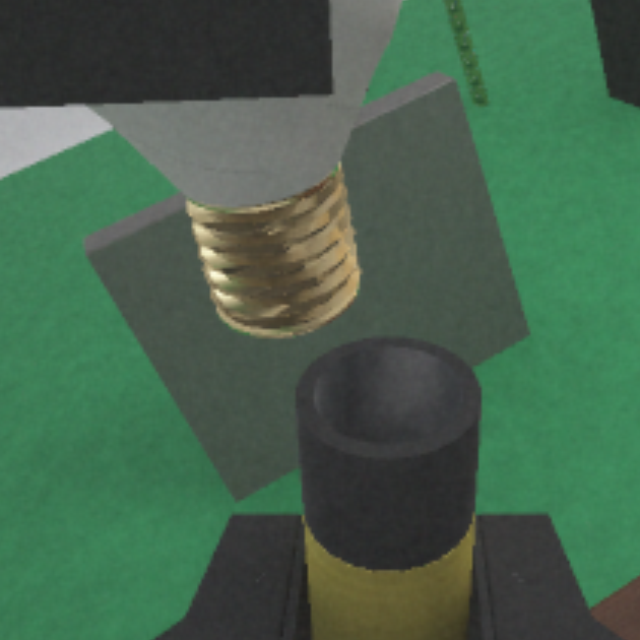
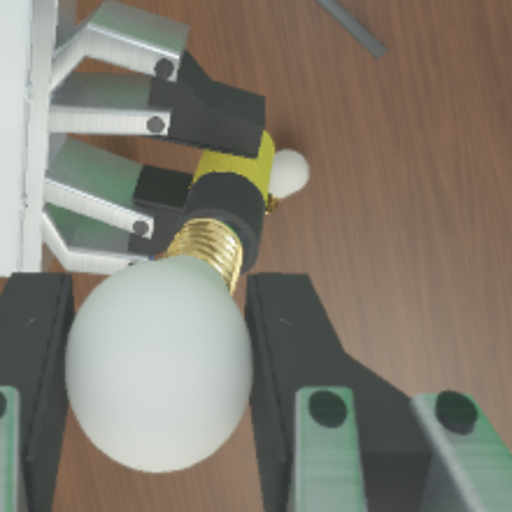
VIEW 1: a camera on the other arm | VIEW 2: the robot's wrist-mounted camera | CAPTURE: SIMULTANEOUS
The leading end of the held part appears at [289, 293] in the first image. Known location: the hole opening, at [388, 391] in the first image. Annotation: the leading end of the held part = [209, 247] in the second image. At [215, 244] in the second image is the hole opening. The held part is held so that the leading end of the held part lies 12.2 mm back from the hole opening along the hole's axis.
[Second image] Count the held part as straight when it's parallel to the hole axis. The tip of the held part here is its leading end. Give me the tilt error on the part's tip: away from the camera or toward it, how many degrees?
Away from the camera, 6°
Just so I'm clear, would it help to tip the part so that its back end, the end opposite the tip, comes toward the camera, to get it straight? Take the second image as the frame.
No
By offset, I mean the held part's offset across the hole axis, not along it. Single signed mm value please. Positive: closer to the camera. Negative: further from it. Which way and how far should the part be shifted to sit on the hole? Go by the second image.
-9.2
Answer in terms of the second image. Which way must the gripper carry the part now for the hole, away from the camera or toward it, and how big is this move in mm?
Away from the camera, 9.2 mm.
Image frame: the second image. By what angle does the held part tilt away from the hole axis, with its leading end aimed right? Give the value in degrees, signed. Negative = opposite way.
5
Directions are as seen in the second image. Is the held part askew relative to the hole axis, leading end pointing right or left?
Right
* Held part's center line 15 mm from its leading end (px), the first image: [257, 152]
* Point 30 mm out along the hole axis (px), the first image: [386, 110]
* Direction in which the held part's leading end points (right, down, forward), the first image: [0.10, 0.84, 0.54]
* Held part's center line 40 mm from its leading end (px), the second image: [137, 406]
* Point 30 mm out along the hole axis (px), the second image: [187, 355]
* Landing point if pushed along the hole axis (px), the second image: [219, 210]
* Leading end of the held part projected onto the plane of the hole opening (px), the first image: [296, 396]
